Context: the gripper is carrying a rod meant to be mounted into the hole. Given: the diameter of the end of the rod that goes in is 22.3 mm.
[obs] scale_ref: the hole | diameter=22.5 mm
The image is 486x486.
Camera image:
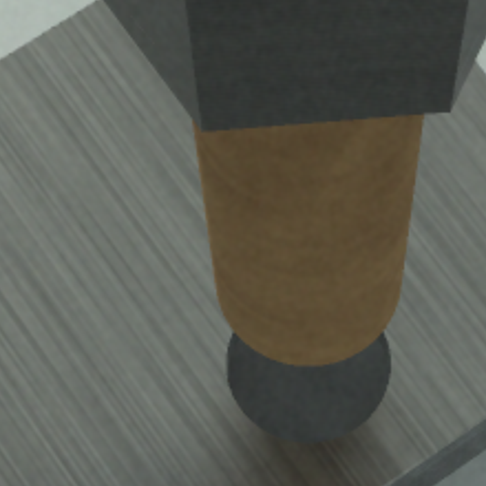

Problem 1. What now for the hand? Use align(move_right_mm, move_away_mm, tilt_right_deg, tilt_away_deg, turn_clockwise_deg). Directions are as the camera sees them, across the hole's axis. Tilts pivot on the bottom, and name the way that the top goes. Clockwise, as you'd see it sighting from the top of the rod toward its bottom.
align(0.0, 0.0, 0, 0, 0)
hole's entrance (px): [308, 363]
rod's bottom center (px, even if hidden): [308, 283]
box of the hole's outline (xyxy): [226, 285, 390, 442]
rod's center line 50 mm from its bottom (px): [307, 97]
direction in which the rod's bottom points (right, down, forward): [-0.02, 0.27, 0.96]
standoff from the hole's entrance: 31.0 mm
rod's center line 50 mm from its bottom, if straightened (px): [307, 97]
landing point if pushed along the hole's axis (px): [308, 363]
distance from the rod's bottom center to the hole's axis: 0.0 mm
